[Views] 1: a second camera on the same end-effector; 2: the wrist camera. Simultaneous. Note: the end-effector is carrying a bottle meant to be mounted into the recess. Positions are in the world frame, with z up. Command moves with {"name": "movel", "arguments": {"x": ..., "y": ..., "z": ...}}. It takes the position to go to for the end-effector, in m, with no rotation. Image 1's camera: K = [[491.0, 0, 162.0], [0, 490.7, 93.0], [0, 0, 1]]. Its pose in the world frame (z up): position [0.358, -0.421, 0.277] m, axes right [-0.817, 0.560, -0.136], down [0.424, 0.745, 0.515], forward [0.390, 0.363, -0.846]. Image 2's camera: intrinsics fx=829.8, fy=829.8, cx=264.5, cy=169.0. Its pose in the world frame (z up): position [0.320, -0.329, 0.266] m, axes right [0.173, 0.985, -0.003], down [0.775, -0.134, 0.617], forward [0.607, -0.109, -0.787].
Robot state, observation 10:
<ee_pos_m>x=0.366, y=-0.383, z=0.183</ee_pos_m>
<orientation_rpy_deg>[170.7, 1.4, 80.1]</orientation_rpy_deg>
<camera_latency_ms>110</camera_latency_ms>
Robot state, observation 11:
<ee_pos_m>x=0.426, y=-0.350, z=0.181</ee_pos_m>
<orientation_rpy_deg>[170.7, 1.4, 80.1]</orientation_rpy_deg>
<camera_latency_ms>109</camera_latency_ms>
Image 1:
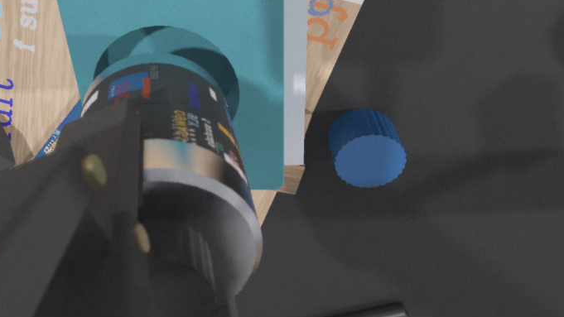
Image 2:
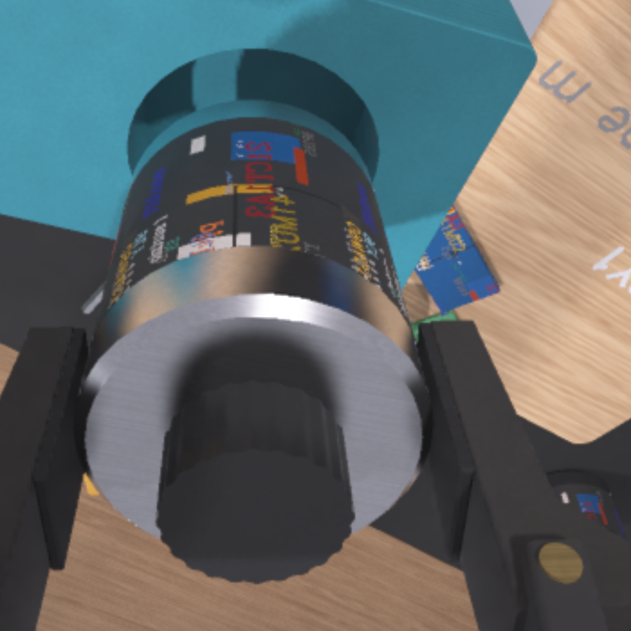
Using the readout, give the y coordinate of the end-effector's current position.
-0.350

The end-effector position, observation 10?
x=0.366, y=-0.383, z=0.183

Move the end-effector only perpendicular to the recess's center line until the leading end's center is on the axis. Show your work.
Now at x=0.426, y=-0.350, z=0.181
Move by x=-0.002, y=0.001, z=0.000
x: 0.426 - 0.002 = 0.424
y: -0.350 + 0.001 = -0.349
z: 0.181 + 0.000 = 0.181
So: {"name": "movel", "arguments": {"x": 0.424, "y": -0.349, "z": 0.181}}
